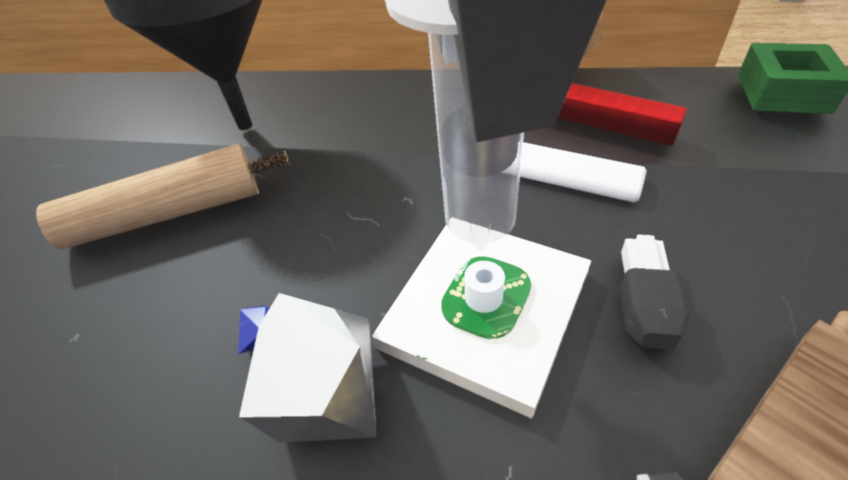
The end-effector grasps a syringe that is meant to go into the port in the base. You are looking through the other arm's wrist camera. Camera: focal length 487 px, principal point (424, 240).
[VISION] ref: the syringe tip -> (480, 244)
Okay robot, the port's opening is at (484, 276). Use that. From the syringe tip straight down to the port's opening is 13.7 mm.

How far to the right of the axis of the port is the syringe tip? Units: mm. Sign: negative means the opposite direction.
-1

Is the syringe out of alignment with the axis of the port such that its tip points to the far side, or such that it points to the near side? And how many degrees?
7 deg to the far side

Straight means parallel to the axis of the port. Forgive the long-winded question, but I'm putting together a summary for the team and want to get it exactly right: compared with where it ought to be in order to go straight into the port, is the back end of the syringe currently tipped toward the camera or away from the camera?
Toward

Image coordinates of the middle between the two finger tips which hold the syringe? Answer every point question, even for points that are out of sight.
(490, 84)

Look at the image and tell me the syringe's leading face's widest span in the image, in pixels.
15

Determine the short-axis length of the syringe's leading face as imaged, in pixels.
12

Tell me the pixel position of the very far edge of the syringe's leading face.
(480, 238)

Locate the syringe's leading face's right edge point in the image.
(487, 244)

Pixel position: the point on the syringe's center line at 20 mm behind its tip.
(480, 196)

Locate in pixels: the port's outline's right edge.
(493, 276)

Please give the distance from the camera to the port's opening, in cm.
14.7 cm

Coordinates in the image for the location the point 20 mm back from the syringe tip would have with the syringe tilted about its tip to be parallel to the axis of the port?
(481, 190)

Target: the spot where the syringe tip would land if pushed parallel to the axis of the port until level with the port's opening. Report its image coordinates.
(479, 275)
